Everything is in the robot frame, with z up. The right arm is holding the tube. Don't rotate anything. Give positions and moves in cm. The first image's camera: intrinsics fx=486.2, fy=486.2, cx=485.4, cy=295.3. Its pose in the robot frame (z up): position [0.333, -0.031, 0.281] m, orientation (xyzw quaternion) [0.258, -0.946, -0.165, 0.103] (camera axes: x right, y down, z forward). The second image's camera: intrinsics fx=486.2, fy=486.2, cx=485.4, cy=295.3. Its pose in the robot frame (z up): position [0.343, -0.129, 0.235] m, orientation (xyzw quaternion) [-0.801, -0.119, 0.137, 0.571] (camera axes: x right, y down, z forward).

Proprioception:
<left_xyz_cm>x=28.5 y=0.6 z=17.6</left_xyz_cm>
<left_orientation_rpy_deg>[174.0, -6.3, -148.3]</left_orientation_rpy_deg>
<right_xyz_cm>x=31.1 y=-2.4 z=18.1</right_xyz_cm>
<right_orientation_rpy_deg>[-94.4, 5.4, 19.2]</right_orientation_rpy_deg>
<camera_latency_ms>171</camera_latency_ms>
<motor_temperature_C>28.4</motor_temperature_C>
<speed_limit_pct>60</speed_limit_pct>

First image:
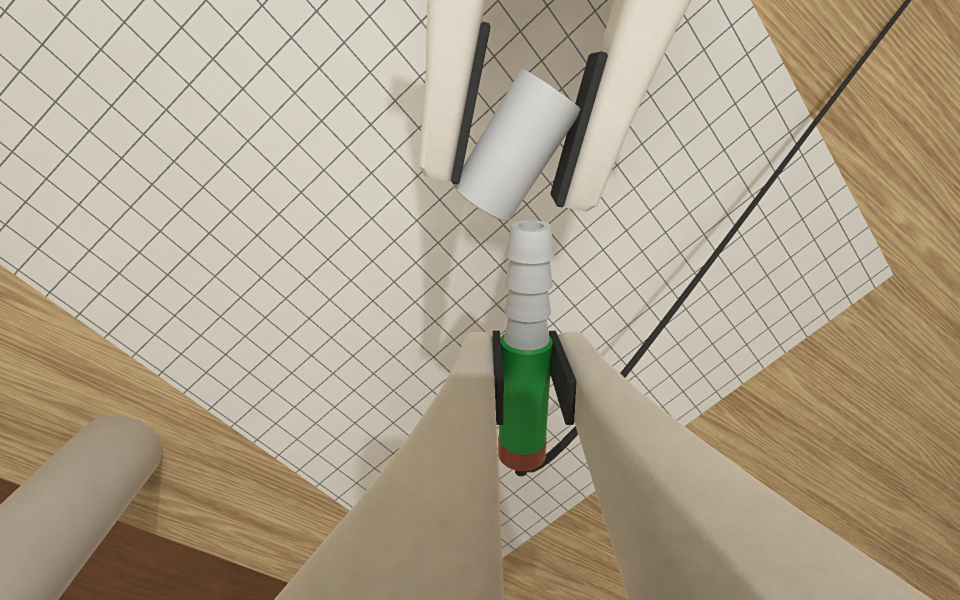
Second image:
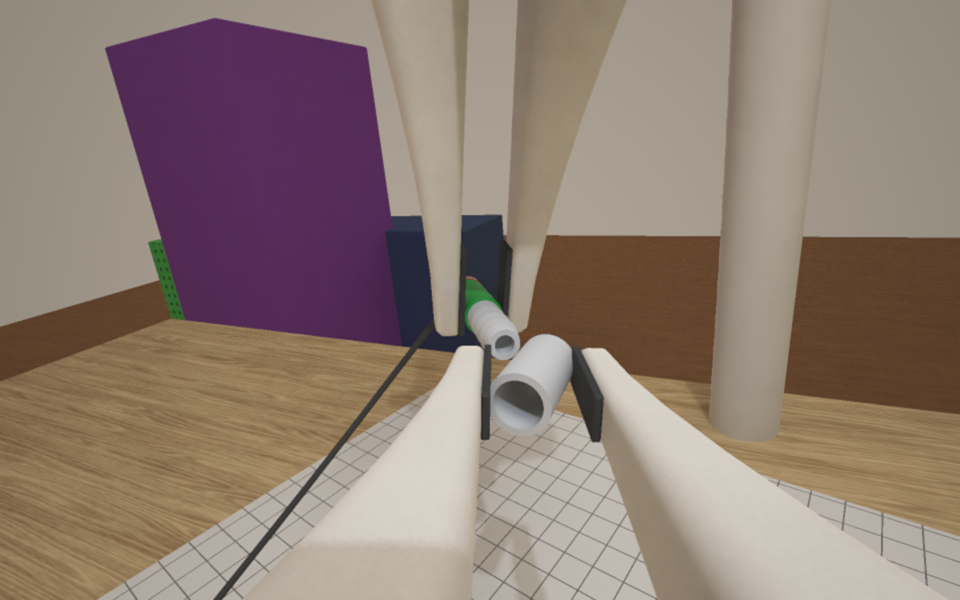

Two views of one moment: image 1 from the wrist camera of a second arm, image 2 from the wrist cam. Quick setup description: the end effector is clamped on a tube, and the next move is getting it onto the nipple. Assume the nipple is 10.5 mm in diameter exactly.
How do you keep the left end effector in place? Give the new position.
x=28.5 y=0.6 z=17.6
